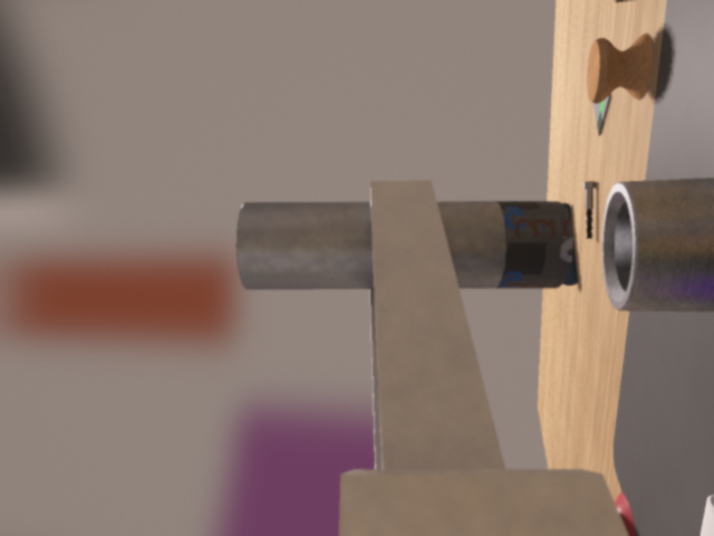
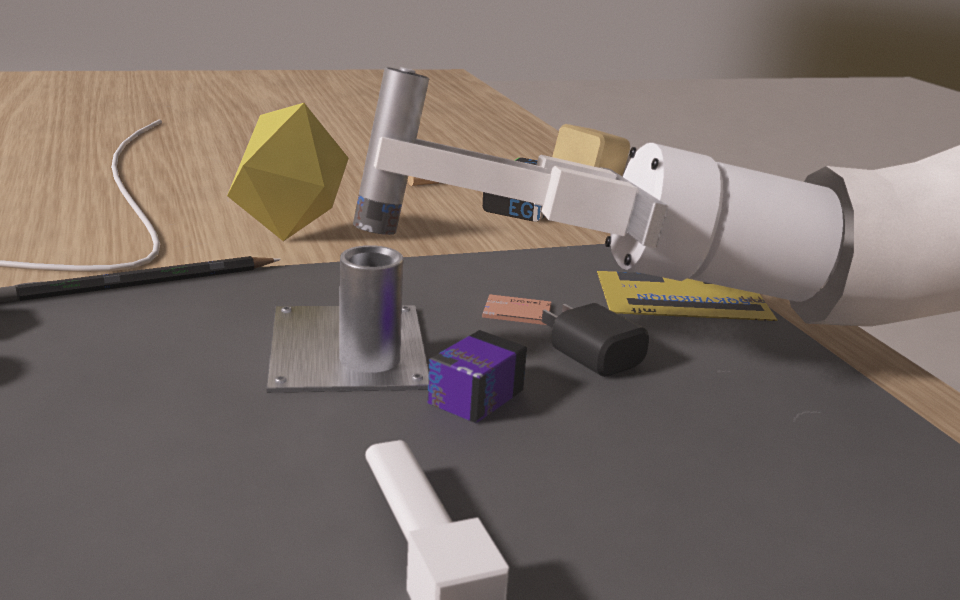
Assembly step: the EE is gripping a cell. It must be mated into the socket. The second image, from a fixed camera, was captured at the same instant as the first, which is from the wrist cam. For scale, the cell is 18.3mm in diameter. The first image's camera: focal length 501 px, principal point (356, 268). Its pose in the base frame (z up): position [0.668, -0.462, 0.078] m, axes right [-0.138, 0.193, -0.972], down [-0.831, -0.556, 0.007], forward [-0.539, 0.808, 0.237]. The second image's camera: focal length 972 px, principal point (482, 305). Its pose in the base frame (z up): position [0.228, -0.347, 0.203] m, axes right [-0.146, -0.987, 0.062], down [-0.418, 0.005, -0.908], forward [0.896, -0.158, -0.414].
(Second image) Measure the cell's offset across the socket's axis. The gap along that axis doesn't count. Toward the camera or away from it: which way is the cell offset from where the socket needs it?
Away

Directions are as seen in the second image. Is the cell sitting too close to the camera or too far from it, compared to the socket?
Too far

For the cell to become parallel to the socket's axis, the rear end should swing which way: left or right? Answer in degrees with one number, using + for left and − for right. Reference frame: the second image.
+11

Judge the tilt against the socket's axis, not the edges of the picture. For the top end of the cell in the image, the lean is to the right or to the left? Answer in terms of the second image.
right

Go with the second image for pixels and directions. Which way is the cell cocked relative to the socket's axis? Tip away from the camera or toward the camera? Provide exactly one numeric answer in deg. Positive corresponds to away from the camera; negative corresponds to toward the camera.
-8

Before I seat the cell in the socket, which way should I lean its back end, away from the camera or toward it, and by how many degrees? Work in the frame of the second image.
Toward the camera, by 8 degrees.
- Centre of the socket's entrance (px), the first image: (616, 246)
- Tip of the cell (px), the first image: (556, 244)
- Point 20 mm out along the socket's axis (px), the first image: (515, 248)
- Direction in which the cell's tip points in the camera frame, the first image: [1.00, 0.00, 0.00]
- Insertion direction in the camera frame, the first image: [0.97, -0.01, -0.24]
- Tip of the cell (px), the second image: (374, 228)
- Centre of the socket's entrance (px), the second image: (371, 256)
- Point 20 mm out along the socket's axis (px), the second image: (372, 211)
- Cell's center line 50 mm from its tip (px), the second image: (399, 109)
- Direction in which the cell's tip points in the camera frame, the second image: [-0.23, 0.94, 0.25]
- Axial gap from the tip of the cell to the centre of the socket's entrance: 12 mm
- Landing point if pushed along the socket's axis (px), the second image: (373, 255)
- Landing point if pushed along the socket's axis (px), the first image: (618, 243)

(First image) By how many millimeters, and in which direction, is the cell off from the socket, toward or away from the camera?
1 mm toward the camera

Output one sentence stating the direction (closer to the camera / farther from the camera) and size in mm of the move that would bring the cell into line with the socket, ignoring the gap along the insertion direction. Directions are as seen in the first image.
Move it 1 mm farther from the camera.

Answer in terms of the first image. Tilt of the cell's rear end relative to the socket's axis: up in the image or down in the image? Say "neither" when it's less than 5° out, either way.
neither

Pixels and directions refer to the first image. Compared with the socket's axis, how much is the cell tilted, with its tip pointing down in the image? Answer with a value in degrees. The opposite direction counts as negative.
+1
